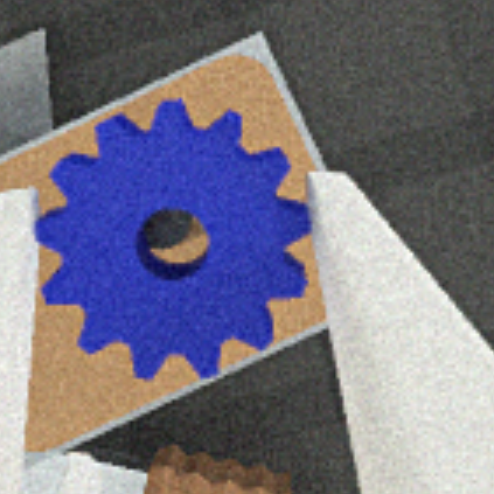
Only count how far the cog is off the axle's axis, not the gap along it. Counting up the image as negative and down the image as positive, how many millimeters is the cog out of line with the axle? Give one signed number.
+1.3 mm
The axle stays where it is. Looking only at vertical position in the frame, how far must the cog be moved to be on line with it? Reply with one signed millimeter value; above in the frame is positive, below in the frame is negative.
+1.3 mm
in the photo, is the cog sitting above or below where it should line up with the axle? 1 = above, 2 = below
2
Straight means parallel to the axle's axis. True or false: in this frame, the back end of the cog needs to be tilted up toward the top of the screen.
True
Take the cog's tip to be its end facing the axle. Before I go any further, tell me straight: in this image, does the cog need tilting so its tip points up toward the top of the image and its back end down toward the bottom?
No
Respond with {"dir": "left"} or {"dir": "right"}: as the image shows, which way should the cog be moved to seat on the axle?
{"dir": "left"}
